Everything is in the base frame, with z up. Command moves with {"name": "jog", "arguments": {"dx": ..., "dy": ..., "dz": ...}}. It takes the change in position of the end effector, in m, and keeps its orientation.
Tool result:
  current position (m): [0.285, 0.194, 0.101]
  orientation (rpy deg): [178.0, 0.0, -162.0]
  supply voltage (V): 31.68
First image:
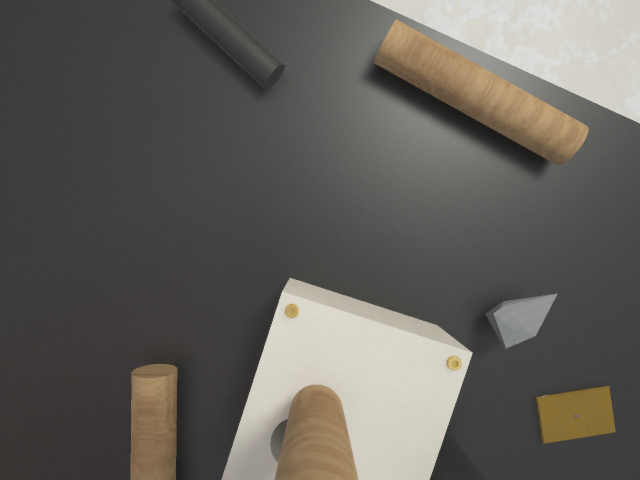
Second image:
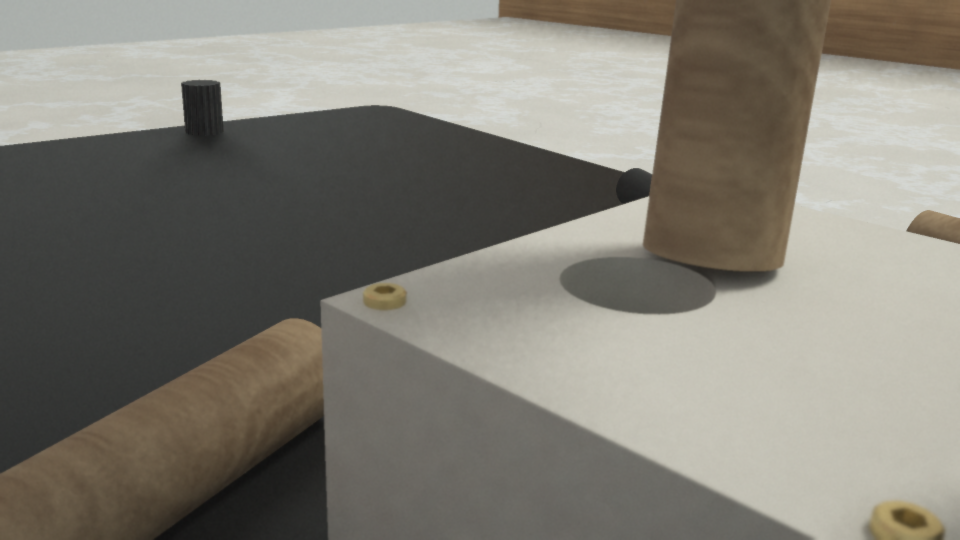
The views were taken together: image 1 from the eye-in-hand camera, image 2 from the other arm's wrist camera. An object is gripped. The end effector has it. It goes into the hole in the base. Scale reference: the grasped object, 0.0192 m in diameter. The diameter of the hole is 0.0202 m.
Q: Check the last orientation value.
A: [178.0, 0.0, -162.0]
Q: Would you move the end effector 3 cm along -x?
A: {"name": "jog", "arguments": {"dx": -0.030, "dy": 0.000, "dz": 0.000}}
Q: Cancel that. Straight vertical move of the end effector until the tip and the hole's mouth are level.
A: {"name": "jog", "arguments": {"dx": 0.000, "dy": 0.000, "dz": -0.002}}
